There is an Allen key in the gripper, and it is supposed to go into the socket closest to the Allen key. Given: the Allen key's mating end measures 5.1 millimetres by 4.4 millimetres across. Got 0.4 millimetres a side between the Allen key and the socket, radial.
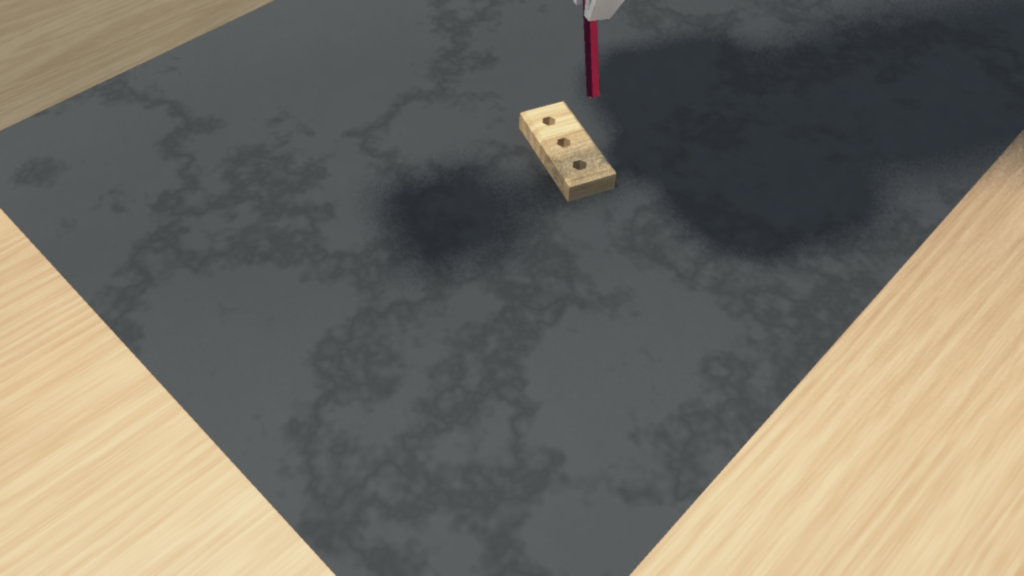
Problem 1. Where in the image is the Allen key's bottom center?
(593, 94)
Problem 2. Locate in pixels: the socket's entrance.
(579, 165)
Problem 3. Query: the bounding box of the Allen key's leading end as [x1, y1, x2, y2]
[586, 91, 599, 98]
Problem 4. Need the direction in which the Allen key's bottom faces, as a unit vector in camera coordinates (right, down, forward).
[0.10, 0.74, 0.67]
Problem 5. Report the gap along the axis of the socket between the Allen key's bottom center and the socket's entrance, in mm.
35.1
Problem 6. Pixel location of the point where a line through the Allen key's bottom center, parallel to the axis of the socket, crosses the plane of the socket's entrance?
(584, 169)
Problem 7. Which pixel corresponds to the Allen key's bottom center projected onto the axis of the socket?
(587, 90)
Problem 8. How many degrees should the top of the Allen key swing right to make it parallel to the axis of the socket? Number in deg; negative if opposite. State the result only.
8
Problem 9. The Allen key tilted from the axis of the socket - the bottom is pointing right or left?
right
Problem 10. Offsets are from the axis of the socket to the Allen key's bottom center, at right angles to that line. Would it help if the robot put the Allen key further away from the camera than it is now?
Yes
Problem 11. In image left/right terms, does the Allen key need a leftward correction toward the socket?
Yes
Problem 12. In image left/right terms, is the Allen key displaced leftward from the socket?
No
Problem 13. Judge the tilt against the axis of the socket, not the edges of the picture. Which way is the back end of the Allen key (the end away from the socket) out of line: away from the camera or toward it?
Away from the camera
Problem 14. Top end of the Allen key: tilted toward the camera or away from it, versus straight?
Away
